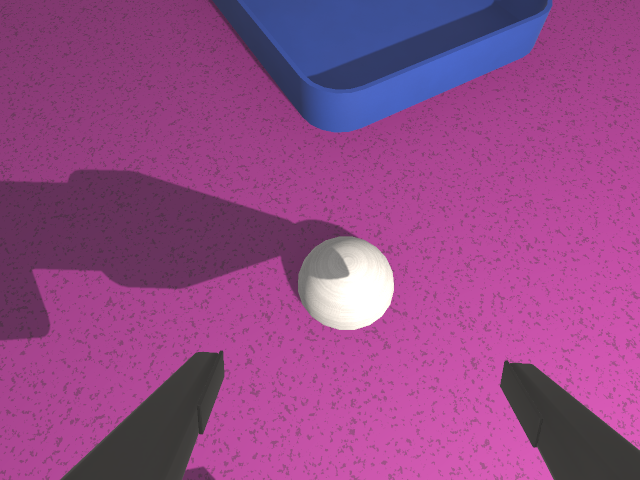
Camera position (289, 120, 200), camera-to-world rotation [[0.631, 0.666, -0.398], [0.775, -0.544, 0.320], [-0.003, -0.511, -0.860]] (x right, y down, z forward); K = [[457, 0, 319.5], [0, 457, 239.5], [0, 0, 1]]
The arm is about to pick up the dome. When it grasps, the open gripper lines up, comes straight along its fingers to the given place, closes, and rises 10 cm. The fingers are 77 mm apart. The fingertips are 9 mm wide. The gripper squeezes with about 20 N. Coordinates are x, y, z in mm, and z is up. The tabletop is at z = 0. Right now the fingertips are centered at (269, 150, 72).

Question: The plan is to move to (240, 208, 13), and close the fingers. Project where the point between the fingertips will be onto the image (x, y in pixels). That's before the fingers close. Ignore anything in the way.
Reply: (404, 273)

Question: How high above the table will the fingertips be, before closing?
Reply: 13 mm

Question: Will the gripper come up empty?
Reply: Yes
